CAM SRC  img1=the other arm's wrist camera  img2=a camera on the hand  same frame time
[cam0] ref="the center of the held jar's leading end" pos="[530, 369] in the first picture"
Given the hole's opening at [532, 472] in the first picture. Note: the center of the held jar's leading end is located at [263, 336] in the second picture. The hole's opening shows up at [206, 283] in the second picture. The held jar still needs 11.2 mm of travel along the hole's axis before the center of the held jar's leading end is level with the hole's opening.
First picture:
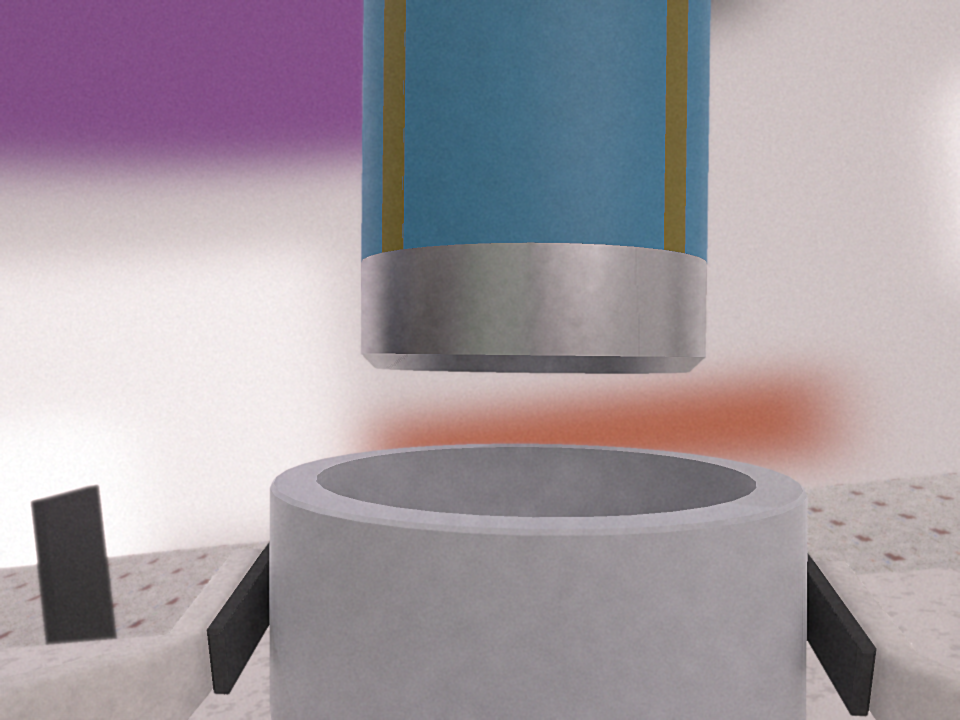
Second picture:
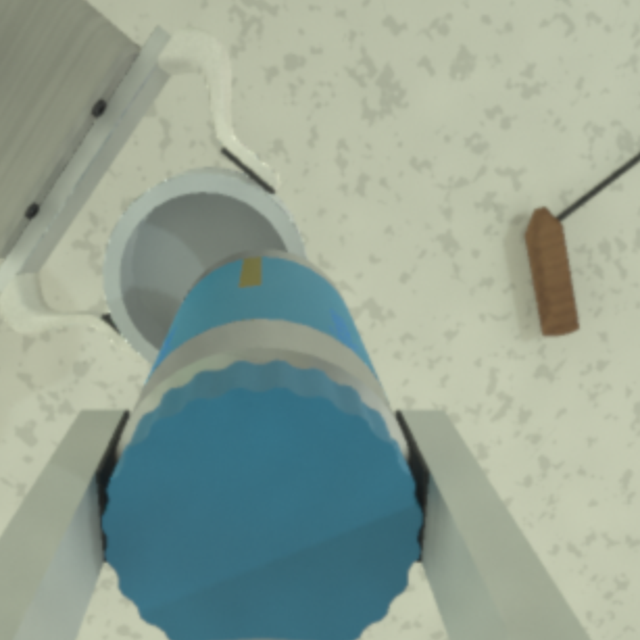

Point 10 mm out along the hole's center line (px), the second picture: [203, 290]

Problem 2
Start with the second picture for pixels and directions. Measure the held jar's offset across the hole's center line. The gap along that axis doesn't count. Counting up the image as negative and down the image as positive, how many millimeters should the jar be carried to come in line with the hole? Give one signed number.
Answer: -12.1 mm

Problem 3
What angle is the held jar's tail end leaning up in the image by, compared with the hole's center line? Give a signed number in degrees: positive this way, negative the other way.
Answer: 0
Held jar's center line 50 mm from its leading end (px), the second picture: [263, 399]

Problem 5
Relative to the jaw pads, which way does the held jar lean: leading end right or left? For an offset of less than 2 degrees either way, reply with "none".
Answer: none
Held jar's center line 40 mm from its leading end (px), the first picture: [533, 80]
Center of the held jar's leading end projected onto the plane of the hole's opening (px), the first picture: [530, 450]
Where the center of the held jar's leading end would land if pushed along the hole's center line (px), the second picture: [263, 326]
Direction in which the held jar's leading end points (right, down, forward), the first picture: [-0.01, 1.00, 0.01]
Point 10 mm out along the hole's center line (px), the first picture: [532, 384]

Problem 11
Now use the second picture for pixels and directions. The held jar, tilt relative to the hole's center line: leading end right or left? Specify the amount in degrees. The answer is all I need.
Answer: 0 degrees

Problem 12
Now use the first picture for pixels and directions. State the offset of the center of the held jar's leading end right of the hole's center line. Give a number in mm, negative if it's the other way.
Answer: -0.3
